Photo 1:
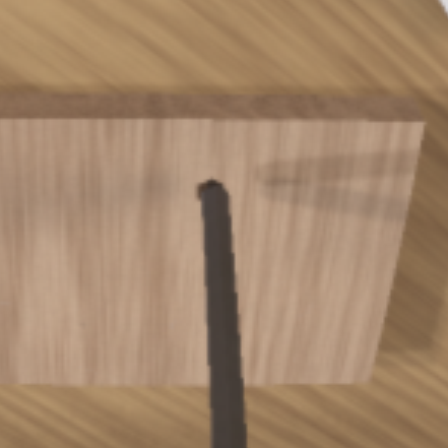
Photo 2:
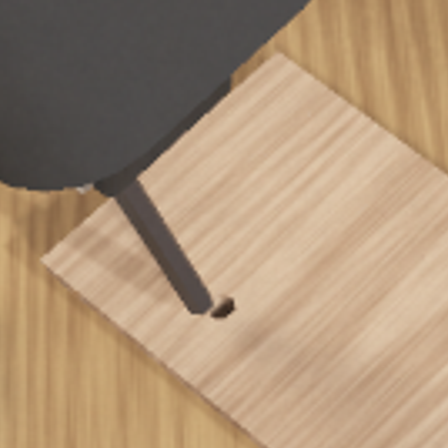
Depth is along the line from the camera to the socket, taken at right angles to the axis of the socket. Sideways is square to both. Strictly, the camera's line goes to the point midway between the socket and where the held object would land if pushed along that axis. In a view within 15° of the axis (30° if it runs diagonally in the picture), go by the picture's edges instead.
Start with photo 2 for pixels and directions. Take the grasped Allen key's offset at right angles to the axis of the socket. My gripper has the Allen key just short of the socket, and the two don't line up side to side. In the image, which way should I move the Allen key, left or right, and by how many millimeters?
Right, 2.3 mm
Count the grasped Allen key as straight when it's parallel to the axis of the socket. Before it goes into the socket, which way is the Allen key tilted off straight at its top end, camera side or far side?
Camera side
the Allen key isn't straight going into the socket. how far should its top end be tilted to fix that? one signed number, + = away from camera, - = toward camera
+2°
